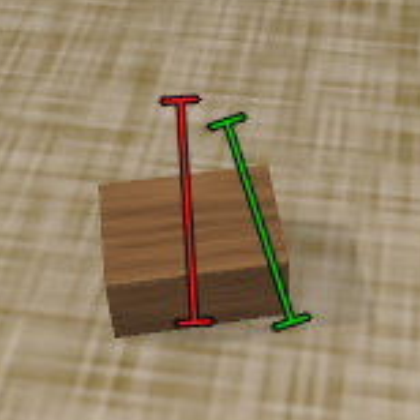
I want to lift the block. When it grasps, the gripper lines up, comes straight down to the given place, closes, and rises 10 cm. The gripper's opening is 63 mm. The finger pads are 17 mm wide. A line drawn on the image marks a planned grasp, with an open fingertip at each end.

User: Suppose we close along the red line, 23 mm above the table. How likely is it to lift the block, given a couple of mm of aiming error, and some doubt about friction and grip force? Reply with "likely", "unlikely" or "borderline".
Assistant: unlikely
